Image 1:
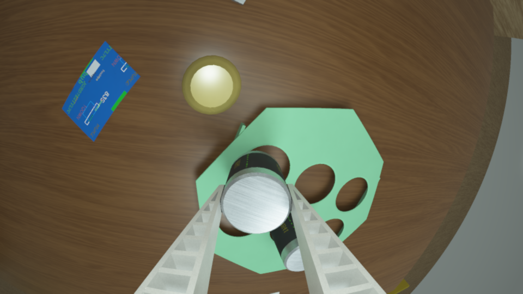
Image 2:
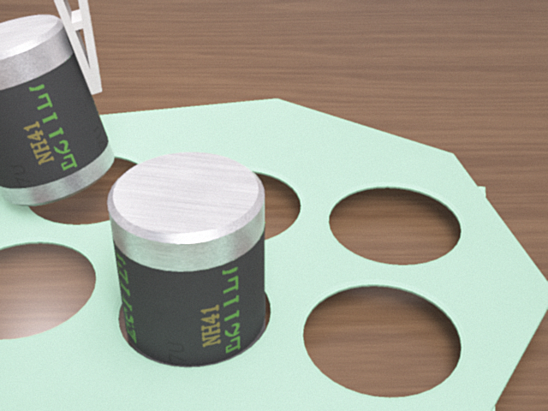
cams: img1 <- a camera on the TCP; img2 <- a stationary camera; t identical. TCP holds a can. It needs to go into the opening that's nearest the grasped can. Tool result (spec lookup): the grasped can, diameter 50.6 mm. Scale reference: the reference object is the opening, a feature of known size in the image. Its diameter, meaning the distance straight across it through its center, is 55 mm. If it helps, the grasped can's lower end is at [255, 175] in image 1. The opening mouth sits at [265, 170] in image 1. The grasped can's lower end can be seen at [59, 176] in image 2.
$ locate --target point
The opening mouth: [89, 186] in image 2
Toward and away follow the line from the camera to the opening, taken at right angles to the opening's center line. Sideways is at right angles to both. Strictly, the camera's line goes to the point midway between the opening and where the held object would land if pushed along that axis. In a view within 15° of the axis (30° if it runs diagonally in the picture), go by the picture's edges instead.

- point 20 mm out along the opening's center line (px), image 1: [270, 180]
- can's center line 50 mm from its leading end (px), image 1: [256, 197]
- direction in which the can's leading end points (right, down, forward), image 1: [-0.03, -0.22, 0.97]
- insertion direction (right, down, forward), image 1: [-0.24, -0.34, 0.91]
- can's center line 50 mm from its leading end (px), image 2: [14, 70]
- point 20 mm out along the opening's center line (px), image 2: [82, 147]
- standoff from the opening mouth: 6.7 mm
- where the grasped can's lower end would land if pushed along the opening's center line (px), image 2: [62, 189]
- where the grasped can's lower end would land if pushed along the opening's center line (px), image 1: [254, 172]
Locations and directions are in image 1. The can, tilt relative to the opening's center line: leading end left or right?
right
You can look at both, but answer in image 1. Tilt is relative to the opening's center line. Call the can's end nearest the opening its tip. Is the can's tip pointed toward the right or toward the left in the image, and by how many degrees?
Toward the right, 8°
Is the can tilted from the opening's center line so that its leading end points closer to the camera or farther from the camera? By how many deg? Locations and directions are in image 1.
farther, 12 degrees
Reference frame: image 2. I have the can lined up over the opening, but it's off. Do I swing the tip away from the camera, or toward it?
Away from the camera.
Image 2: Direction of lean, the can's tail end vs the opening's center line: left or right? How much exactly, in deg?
left, 11 degrees
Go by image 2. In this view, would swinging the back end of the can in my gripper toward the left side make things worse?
Yes
